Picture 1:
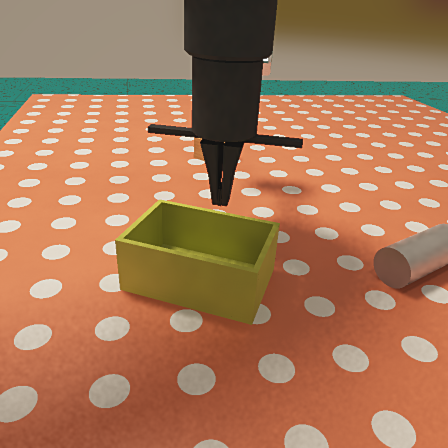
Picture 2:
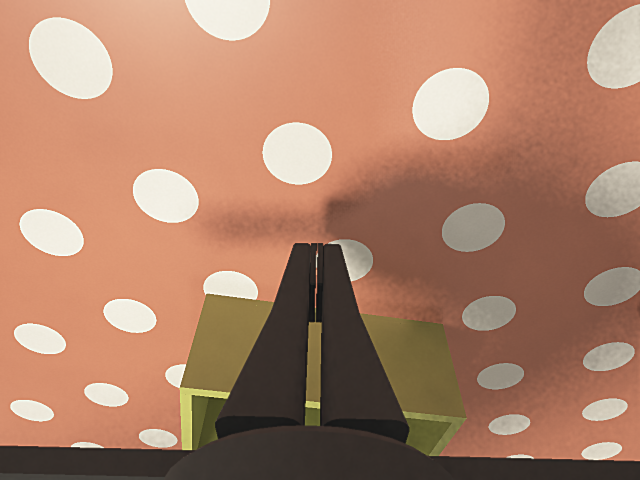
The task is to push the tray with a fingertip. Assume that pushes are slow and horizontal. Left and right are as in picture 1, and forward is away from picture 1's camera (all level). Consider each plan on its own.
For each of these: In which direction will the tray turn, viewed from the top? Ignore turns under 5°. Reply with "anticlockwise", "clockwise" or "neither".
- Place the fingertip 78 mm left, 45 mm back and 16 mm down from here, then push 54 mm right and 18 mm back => clockwise
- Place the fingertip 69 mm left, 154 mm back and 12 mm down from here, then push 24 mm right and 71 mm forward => clockwise
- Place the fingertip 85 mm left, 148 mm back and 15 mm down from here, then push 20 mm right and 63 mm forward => clockwise
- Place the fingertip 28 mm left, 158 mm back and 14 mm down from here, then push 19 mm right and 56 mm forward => anticlockwise
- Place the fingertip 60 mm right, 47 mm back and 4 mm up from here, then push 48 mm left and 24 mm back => clockwise
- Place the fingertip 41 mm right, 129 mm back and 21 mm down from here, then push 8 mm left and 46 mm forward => anticlockwise
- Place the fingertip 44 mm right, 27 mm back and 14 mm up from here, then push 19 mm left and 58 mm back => clockwise
